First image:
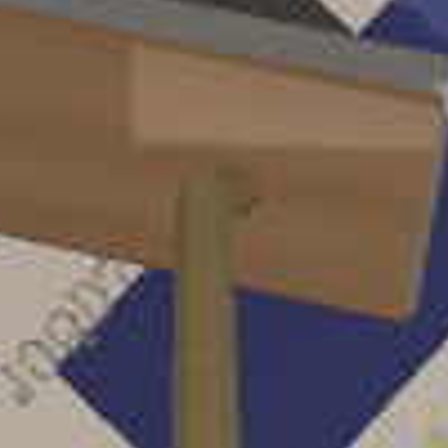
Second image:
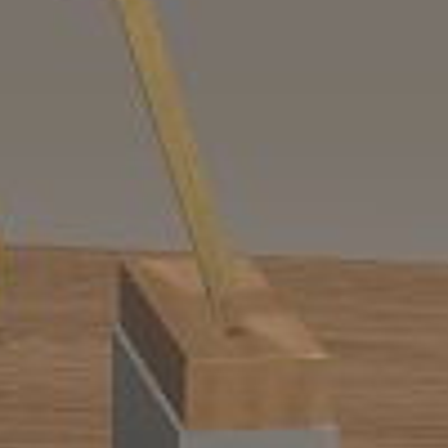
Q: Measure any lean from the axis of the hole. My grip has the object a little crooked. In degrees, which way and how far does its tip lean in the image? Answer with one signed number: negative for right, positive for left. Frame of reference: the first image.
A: 6°

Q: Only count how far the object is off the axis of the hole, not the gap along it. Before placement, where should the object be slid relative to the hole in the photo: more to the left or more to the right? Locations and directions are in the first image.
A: It should be slid more to the right.

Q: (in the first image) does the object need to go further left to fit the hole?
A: no

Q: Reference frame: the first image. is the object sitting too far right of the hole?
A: no

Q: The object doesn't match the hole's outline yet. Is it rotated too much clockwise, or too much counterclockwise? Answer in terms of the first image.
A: It's rotated too much counterclockwise.

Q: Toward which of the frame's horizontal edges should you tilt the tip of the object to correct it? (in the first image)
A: Toward the bottom edge

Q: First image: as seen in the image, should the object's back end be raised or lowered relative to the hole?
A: it should be raised.
